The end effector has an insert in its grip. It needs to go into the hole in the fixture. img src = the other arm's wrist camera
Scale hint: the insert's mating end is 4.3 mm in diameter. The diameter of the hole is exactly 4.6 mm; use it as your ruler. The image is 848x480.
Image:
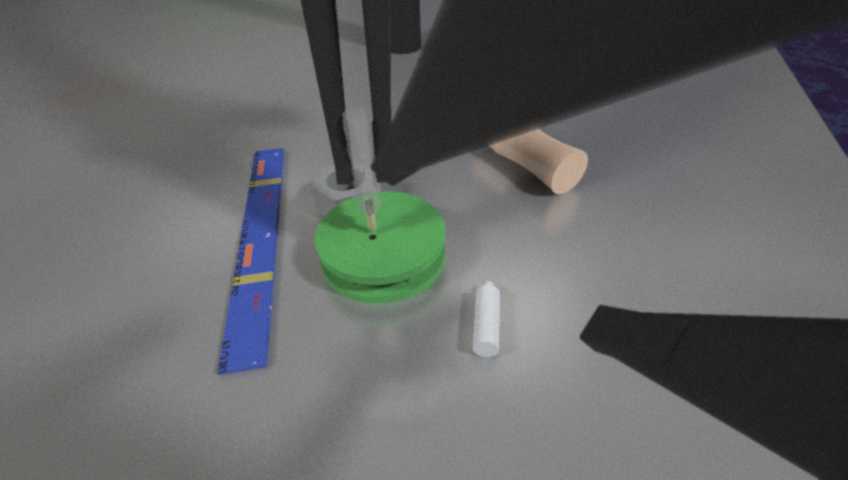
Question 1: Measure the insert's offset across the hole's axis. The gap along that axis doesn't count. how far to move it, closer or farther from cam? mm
closer, 3.6 mm
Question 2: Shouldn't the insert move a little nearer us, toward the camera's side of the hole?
Yes
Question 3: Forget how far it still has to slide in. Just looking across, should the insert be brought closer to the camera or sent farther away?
closer
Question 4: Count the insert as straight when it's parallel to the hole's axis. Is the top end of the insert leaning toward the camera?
No
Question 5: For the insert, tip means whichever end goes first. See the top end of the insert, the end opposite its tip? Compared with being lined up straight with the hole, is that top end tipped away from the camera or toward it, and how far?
Away from the camera, 2 degrees.
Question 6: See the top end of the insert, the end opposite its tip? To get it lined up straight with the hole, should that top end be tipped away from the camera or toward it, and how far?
Toward the camera, 2 degrees.
